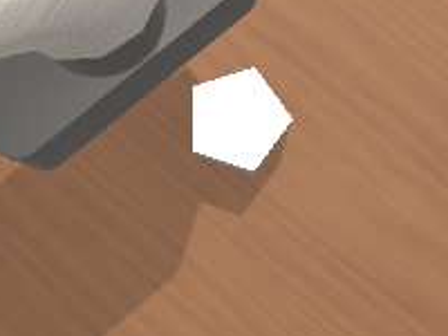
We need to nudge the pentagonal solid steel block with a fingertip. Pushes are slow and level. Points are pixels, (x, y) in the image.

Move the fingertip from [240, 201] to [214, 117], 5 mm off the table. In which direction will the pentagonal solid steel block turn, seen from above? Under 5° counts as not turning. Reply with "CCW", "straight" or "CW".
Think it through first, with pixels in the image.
In the image, it goes mostly up.
The center of mass is at [237, 121].
The push's line passes left of the center of mass.
Pushing up, left of the center of mass, turns it clockwise.
Answer: CW
